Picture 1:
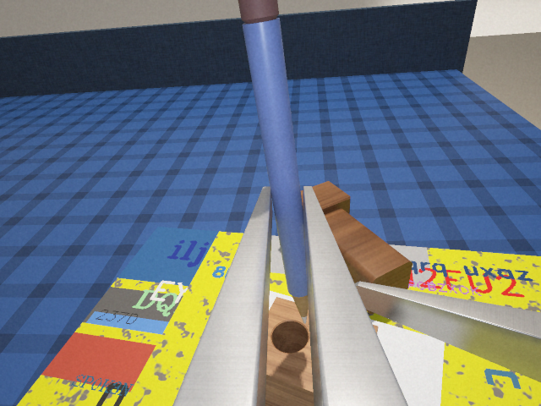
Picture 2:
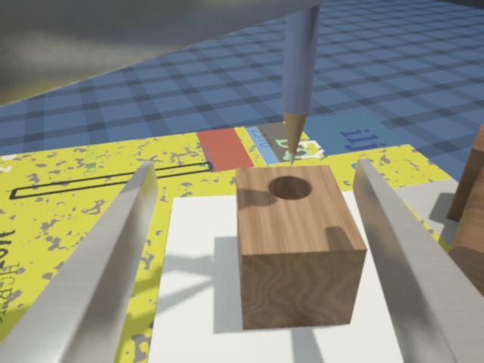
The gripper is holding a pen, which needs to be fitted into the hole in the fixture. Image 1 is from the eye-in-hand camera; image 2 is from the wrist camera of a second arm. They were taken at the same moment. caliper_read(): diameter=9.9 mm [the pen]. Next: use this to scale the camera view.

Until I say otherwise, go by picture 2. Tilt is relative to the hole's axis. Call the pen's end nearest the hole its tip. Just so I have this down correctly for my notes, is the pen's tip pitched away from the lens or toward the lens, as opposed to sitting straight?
Toward
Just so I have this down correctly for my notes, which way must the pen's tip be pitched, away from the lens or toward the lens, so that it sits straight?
Away
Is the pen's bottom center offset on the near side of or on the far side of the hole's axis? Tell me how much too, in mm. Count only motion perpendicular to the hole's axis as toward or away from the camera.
near side, 8.8 mm
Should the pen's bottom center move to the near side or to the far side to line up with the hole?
far side
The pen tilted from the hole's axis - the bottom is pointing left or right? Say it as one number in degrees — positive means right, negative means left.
0
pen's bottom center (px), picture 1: (305, 322)
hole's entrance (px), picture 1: (289, 335)
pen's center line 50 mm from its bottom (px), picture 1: (291, 227)
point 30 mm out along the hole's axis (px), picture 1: (285, 291)
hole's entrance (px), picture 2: (289, 186)
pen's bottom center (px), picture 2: (291, 164)
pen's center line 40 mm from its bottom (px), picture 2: (300, 48)
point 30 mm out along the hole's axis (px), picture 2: (294, 116)
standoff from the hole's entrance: 15.4 mm
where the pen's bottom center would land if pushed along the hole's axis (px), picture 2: (289, 199)
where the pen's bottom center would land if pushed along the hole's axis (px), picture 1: (306, 344)
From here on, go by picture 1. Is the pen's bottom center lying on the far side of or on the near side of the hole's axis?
near side
